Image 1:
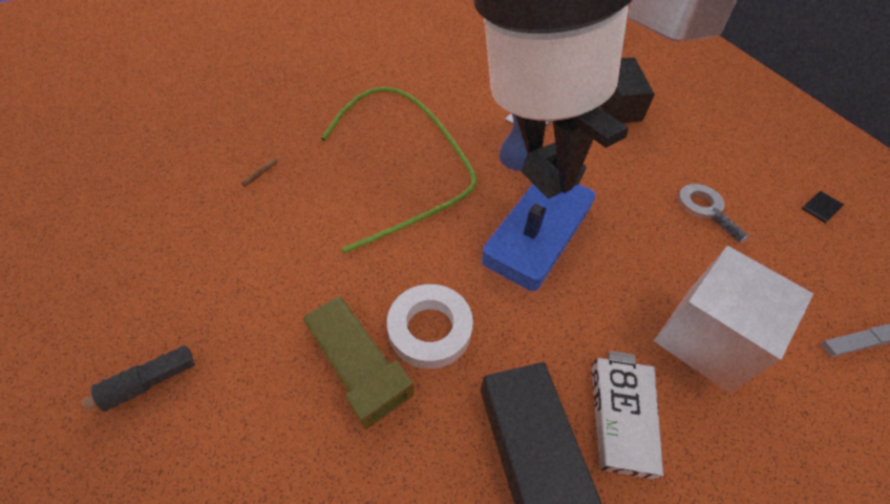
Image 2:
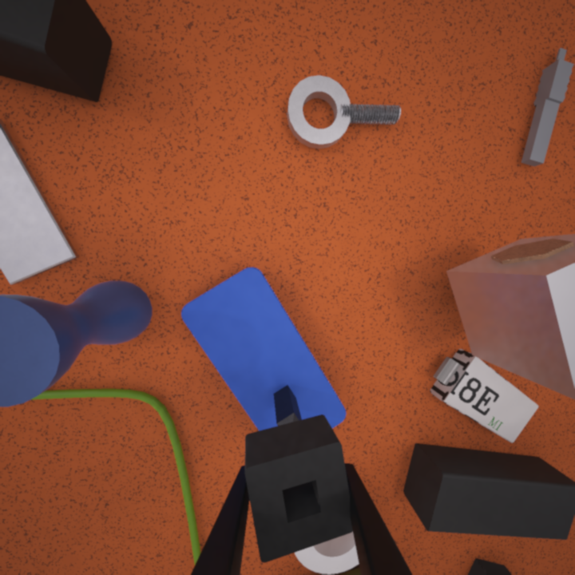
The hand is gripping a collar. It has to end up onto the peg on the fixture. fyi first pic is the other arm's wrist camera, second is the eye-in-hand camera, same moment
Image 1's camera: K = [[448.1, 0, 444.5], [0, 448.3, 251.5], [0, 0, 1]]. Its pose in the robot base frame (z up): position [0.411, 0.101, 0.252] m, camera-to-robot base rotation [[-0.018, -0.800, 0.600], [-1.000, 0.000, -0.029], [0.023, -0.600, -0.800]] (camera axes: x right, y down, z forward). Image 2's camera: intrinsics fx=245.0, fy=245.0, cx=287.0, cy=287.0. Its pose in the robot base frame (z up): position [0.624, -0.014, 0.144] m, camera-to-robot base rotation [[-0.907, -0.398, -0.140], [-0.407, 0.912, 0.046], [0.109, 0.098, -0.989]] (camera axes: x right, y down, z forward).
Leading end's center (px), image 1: (549, 178)
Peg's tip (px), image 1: (538, 207)
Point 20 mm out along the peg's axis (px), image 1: (545, 183)
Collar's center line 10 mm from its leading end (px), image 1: (555, 164)
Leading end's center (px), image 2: (292, 462)
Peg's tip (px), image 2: (291, 428)
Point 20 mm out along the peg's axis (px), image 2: (299, 474)
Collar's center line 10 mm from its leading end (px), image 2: (299, 491)
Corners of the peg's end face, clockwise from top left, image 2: (282, 427), (293, 420), (299, 430), (288, 436)
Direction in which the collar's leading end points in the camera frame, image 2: [-0.17, -0.03, 0.99]
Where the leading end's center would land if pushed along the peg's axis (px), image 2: (285, 418)
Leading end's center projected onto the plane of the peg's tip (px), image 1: (542, 203)
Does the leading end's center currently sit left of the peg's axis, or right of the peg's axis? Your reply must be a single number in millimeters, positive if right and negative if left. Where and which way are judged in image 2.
-2
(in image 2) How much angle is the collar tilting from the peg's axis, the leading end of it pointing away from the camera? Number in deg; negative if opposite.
3
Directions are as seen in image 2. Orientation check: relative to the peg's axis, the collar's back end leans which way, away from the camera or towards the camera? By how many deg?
3° towards
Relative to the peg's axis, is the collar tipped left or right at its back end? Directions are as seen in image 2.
Right
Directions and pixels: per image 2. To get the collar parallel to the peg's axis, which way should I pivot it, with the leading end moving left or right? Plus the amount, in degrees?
4° right
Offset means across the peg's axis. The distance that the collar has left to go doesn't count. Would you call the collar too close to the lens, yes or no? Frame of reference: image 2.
Yes
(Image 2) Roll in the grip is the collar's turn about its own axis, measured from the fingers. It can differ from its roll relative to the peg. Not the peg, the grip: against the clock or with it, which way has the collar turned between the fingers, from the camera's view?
against
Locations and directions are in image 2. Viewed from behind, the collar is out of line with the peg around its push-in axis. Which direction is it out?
Clockwise
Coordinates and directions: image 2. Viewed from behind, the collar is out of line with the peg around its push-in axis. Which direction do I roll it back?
Counterclockwise
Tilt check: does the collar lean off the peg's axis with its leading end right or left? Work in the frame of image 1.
Left
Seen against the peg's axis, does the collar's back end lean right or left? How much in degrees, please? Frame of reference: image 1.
5° right
